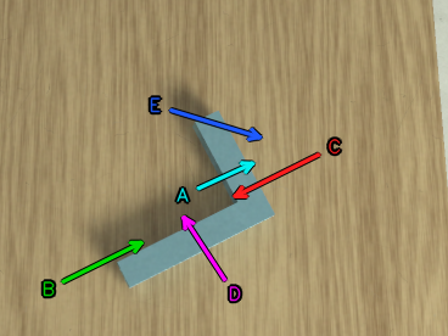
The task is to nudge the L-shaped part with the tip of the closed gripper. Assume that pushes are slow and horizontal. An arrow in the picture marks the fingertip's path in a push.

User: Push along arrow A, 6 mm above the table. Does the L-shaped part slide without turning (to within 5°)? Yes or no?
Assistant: No
